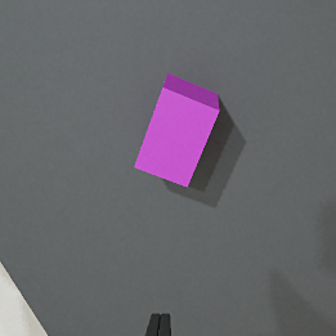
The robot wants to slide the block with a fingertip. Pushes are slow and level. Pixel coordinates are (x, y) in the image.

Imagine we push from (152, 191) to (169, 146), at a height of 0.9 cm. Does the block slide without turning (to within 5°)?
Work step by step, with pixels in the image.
In the image, it goes mostly up.
The center of mass is at (177, 129). Projected to the push's height, it's at (178, 124).
The push's line passes through the center of mass.
Pushing up, through the center of mass, slides it with almost no turn.
Answer: Yes
